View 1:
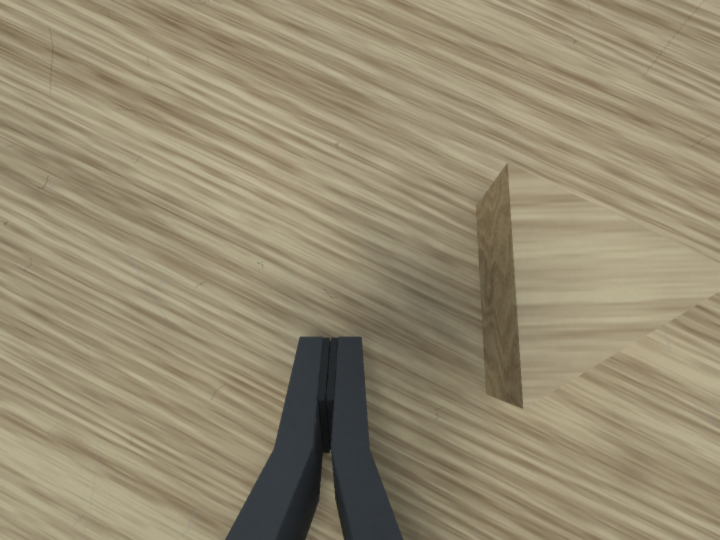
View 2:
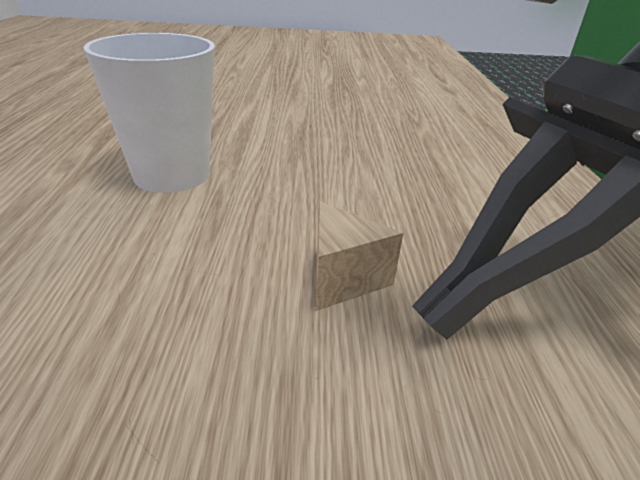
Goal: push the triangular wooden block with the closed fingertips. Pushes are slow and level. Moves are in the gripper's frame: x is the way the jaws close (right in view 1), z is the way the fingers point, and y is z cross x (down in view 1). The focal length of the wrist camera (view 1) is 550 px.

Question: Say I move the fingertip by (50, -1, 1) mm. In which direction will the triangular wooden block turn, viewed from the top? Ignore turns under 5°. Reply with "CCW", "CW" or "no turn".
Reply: CCW

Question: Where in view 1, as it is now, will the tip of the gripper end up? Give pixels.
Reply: (535, 358)
